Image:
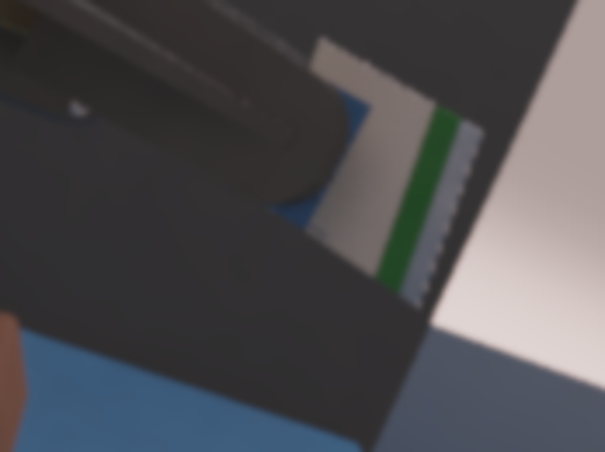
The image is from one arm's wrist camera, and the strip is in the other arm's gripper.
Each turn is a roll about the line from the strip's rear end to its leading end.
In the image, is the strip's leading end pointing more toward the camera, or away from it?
toward
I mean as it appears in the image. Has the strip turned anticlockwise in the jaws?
yes
